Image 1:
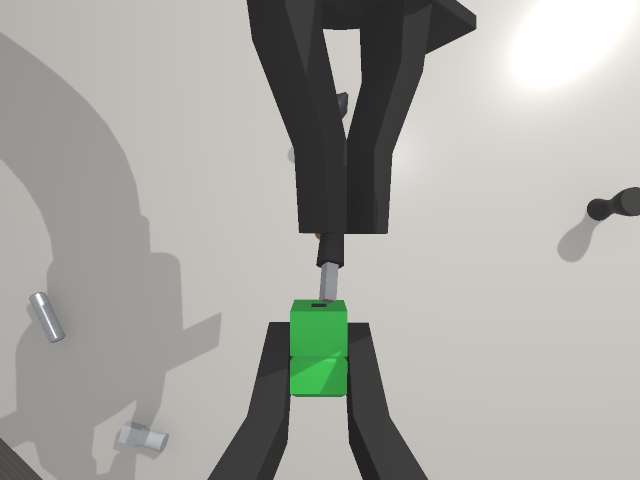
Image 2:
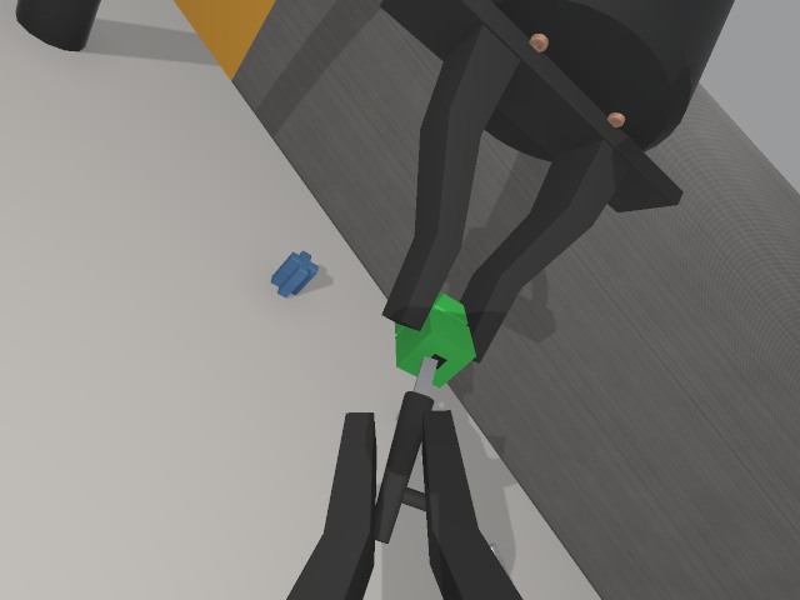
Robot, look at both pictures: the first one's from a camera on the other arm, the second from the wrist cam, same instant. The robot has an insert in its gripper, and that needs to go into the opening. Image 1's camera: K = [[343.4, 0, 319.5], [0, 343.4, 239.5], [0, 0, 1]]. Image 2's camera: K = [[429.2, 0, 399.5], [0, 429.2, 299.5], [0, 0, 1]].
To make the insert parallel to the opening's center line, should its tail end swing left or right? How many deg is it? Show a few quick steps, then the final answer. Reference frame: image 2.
Tip at (429, 360)
30 mm back along its center line: (397, 474)
If it were straight, that would be at (443, 462)
The difference has a component of 49.4 px left
At about 4.53 px/mm, that's 49.4 / 4.53 = 10.9 mm
Its tail end leans asin(10.9 / 30) = 21° that way, so its tip points right
Answer: Right, 21°
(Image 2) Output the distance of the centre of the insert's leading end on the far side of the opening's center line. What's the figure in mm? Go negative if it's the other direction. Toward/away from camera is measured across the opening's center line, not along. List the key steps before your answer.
Image 2: tip at (429, 360), opening at (436, 361)
Image 1: tip at (327, 301), opening at (318, 305)
Let g be the gap along the axis, d the offset away from image 2's camera, and s the offset to the right in image 2
s ≈ -1.6 mm
In image 2 it looks -0.4 mm out along the axis: 0.72 g + 0.7 d + 0.01 s = -0.4
In image 1 it looks 1.2 mm out along the axis: 0.98 g + 0.15 d - 0.15 s = 1.2
Solving: g = 1.3 mm, d = -1.8 mm
Answer: -1.8
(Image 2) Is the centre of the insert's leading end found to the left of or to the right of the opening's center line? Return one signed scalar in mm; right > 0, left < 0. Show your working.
Tip at (429, 360), opening at (436, 361)
Gap along the axis ≈ 1.3 mm
Pushed straight in, it lands at (429, 357)
Its miss has a component of 6.0 px left
Scale that way ≈ 3.71 px/mm
Offset = 6.0 / 3.71 = 1.6 mm
Answer: -1.6
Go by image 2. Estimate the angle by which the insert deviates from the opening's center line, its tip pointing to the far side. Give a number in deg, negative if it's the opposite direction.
-17
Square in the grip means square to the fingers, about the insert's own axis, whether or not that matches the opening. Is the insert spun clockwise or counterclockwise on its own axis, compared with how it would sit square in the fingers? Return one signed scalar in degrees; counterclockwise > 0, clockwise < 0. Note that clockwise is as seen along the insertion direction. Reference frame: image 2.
-9
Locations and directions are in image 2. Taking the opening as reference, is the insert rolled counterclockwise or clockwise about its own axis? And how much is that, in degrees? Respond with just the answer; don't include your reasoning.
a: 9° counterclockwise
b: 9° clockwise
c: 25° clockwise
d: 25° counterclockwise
d
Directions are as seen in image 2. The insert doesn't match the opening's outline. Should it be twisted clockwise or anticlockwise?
clockwise
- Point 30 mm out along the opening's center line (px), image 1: (319, 201)
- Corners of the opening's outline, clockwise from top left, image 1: (311, 303), (326, 303), (326, 306), (311, 306)
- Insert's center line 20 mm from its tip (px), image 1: (331, 238)
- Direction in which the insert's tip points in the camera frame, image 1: [-0.08, 0.91, -0.42]
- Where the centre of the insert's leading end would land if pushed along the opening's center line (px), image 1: (327, 305)
